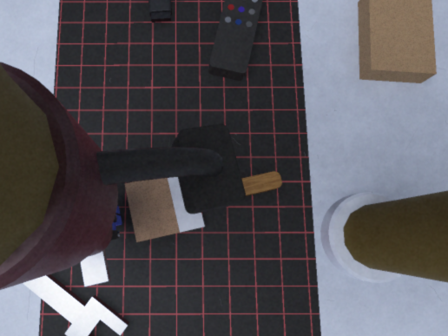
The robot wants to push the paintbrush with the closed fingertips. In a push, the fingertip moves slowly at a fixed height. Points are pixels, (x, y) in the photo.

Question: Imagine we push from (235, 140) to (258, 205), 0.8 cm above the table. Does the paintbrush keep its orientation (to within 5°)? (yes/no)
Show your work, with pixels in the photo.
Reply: In the photo, it goes mostly down.
The center of mass is at (188, 199).
The push's line passes right of the center of mass.
Pushing down, right of the center of mass, turns it clockwise.
Answer: no
